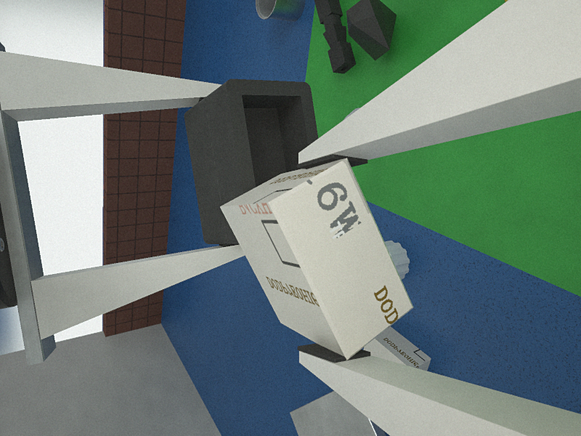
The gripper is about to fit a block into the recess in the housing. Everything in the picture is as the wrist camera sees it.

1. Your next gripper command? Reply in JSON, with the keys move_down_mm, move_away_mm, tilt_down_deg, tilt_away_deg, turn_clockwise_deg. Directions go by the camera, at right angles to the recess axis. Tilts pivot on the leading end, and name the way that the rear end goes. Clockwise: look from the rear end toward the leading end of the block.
{"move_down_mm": -33.8, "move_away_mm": 10.6, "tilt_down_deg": -2, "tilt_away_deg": 10, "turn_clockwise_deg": 20}
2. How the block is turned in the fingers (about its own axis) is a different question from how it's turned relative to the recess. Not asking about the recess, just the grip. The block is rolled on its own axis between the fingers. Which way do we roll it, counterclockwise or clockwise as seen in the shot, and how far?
Clockwise, 30°
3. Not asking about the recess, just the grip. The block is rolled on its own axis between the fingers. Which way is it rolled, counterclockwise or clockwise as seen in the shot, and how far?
Counterclockwise, 30°
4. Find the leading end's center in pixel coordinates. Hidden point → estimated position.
(279, 248)
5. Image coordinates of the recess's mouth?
(282, 158)
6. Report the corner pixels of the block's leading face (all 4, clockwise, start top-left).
(222, 208), (278, 177), (330, 284), (280, 318)
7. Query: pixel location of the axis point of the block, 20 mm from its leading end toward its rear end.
(302, 252)
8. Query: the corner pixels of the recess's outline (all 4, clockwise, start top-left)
(241, 94), (300, 96), (318, 216), (262, 226)
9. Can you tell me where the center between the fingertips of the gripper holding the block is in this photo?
(314, 255)
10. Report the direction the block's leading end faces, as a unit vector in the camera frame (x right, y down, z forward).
[-0.41, 0.00, 0.91]
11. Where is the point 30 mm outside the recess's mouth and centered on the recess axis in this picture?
(330, 143)
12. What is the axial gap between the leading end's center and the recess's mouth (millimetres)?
4.2
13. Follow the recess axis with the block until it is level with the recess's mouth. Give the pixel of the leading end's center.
(273, 248)
